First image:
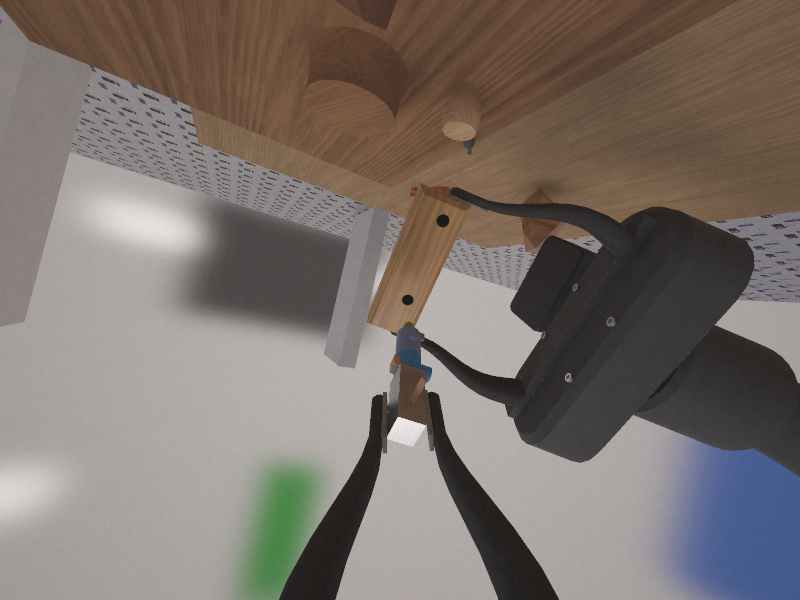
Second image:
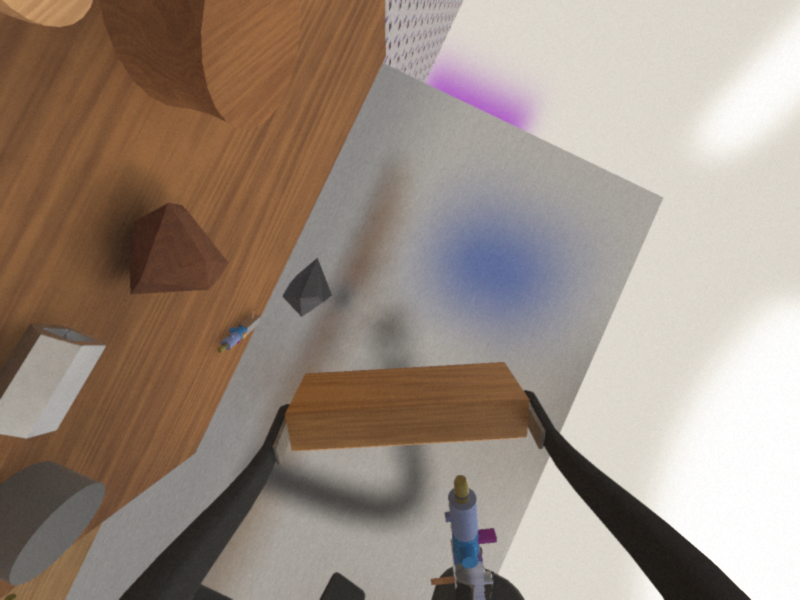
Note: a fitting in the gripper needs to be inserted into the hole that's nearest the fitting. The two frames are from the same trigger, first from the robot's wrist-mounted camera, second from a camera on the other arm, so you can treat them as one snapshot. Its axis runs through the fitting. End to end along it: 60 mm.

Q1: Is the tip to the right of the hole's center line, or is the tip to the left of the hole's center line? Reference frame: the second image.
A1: Right
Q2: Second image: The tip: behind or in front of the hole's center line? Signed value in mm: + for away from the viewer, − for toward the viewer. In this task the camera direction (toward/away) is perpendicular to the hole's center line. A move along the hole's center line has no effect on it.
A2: -0.7
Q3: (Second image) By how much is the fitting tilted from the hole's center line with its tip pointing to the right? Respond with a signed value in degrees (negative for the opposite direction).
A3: -3
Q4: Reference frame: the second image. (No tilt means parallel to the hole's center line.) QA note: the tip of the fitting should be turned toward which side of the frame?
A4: Right
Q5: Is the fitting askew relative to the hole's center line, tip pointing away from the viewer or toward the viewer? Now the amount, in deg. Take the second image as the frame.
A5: Toward, 1°
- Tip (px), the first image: (409, 325)
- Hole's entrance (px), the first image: (407, 300)
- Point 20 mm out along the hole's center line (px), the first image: (408, 318)
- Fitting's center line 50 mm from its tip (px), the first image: (406, 407)
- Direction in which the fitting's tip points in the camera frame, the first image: [0.04, -0.47, 0.88]
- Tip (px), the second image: (460, 479)
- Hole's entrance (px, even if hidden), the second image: (453, 427)
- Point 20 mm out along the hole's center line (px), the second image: (454, 473)
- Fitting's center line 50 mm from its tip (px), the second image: (468, 575)
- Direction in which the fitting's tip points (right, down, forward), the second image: [-0.12, -0.94, -0.31]
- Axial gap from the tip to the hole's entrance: 21.7 mm
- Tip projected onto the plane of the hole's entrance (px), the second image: (460, 428)
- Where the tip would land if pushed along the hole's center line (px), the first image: (408, 304)
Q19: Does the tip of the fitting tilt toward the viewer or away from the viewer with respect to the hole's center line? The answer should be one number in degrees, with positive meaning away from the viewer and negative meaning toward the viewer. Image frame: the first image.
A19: -3
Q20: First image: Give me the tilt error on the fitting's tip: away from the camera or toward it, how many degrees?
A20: Toward the camera, 3°
